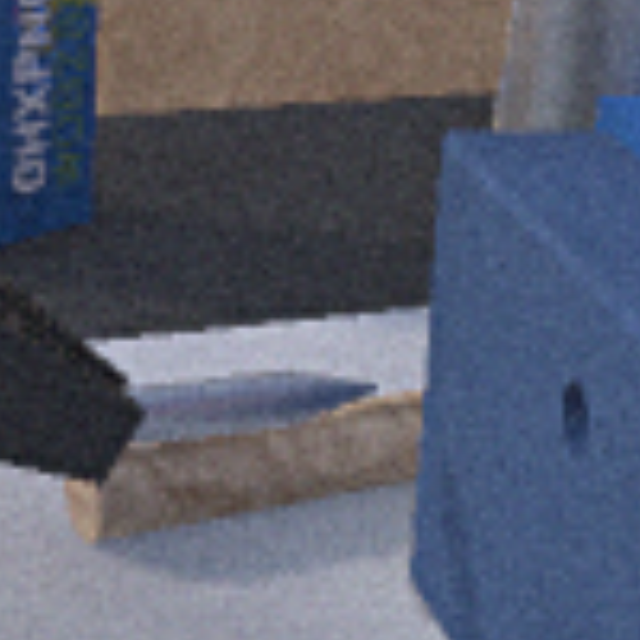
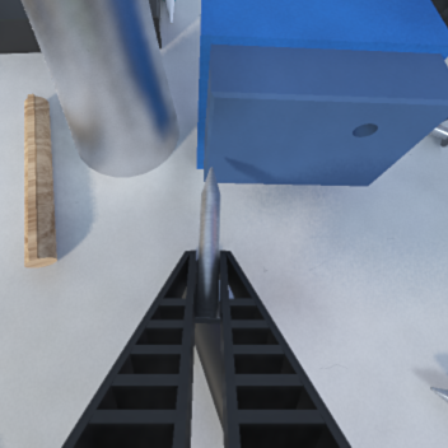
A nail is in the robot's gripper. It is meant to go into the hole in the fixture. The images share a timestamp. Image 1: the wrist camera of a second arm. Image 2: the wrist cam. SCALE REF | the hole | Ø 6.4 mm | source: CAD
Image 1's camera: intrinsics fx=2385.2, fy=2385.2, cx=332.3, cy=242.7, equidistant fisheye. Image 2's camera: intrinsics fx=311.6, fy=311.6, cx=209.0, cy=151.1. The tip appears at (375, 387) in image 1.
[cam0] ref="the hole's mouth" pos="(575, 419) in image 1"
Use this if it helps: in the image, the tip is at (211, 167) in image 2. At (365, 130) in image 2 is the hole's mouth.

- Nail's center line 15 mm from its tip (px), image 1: (226, 405)
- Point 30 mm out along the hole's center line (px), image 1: (217, 435)
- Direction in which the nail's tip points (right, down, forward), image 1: [0.98, -0.10, 0.19]
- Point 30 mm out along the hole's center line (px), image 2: (399, 242)
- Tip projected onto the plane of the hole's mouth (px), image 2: (211, 152)
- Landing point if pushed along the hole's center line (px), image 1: (426, 385)
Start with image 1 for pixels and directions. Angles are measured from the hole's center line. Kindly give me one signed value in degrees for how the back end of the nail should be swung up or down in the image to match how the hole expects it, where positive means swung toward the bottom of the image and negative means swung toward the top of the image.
-4.2°
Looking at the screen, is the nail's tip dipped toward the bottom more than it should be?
No
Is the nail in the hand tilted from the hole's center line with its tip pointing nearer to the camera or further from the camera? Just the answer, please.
Nearer
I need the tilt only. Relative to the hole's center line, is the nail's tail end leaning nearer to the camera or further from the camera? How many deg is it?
3.7° further
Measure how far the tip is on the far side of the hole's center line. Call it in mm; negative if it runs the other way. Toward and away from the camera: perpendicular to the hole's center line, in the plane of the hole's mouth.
+43
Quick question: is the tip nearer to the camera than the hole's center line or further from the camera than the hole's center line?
Further
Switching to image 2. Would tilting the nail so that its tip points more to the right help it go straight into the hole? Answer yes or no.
no
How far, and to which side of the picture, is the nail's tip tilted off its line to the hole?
3.4° to the right
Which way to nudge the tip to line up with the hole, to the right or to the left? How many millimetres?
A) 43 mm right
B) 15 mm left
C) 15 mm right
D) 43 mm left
A
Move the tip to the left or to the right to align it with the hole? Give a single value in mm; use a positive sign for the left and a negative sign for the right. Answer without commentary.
-43
